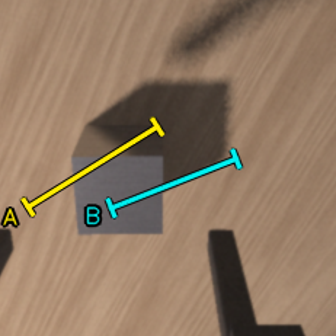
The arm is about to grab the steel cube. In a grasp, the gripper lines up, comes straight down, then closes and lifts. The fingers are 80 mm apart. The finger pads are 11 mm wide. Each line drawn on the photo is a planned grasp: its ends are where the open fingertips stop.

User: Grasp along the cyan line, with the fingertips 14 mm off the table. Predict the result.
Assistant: A finger hits the steel cube on the way in.
